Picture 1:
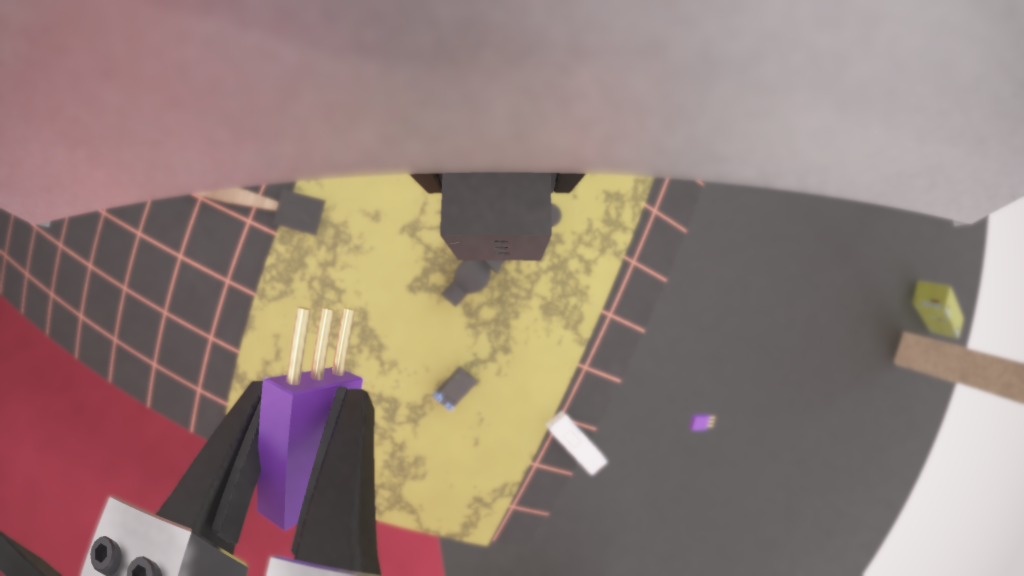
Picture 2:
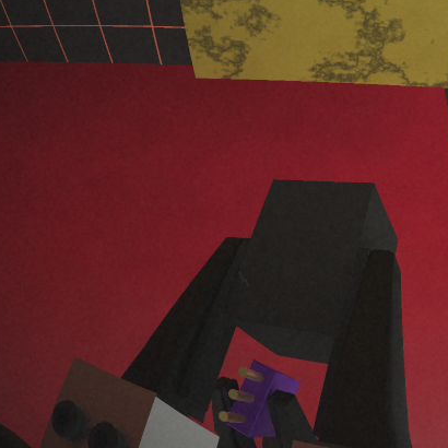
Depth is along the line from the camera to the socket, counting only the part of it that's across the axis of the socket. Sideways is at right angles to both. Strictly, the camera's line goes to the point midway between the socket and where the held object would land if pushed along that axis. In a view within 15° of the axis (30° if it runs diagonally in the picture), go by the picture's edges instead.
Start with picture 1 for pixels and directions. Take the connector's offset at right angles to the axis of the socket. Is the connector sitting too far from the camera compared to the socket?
No

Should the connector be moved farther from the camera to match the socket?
Yes

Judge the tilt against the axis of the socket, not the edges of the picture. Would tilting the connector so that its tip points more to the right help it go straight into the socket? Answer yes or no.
no

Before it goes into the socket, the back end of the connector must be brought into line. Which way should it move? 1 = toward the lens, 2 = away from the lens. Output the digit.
1

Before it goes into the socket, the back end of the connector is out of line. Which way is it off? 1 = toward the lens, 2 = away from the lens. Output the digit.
2

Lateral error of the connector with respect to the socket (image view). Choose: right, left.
Left

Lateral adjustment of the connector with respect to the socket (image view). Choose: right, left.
Right

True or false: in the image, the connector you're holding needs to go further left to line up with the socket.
False
